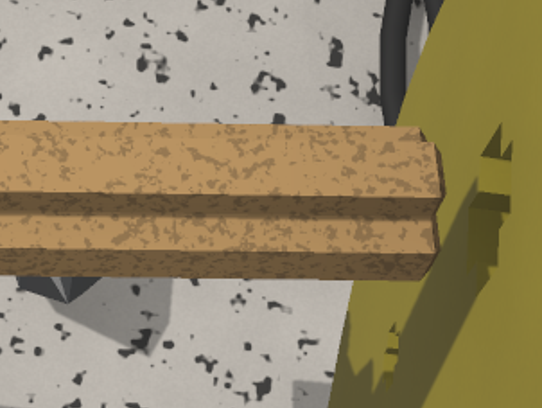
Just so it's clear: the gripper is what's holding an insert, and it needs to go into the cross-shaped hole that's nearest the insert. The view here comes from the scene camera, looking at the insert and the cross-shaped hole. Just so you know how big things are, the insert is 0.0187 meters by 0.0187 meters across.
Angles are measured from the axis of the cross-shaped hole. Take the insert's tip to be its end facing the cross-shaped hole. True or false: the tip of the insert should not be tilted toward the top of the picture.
True

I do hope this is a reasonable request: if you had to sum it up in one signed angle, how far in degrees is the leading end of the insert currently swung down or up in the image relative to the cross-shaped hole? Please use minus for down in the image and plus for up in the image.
+6.9°

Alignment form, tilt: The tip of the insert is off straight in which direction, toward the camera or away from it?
The tip is off straight by 3.8° away from the camera.

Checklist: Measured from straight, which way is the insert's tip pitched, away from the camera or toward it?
The tip is pitched 3.8° away from the camera.

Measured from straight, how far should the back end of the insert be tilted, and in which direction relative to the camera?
3.8°, away from the camera
